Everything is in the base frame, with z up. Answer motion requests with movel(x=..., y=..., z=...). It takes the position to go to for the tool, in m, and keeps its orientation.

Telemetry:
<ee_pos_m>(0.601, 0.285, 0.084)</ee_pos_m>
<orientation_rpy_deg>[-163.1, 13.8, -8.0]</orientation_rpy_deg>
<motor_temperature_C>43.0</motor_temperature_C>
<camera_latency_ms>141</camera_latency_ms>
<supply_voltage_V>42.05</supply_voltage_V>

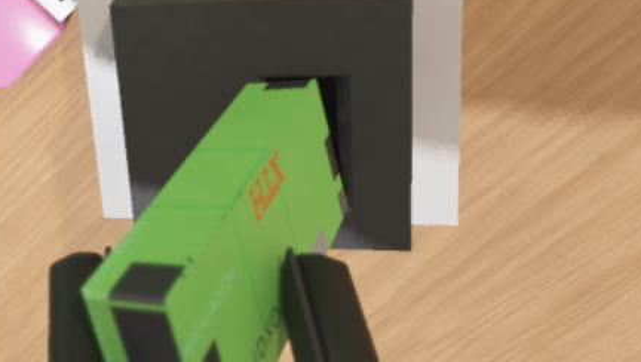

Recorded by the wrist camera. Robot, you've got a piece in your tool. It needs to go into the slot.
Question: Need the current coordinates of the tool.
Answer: (0.601, 0.285, 0.084)
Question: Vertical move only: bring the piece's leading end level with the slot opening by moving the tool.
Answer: movel(x=0.601, y=0.285, z=0.077)
